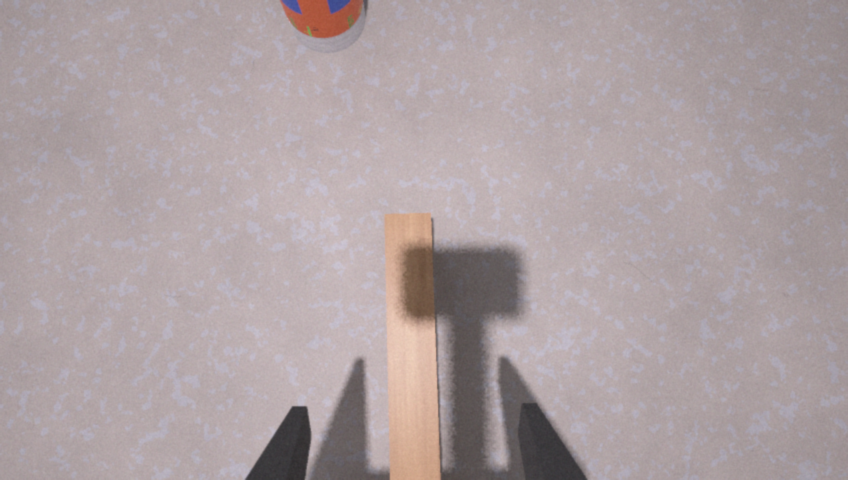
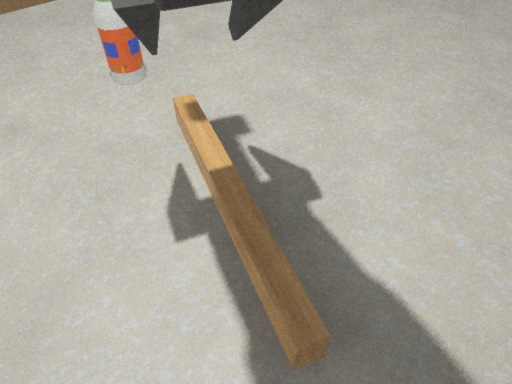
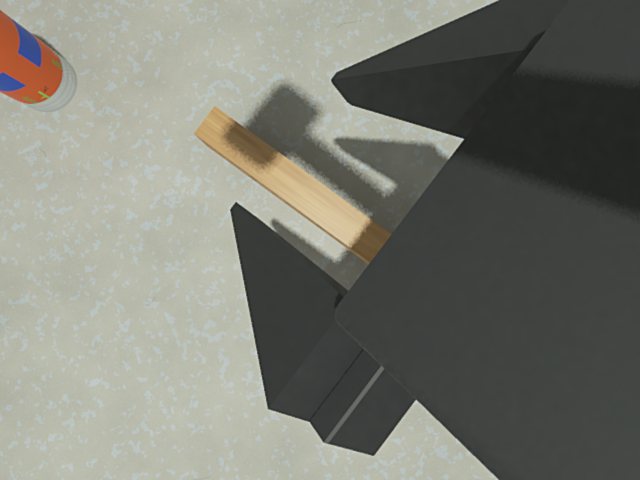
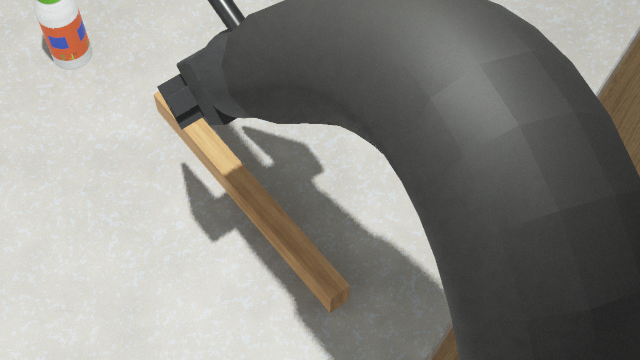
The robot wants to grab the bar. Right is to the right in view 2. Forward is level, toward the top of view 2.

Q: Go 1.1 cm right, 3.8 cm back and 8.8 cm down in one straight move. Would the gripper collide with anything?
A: No
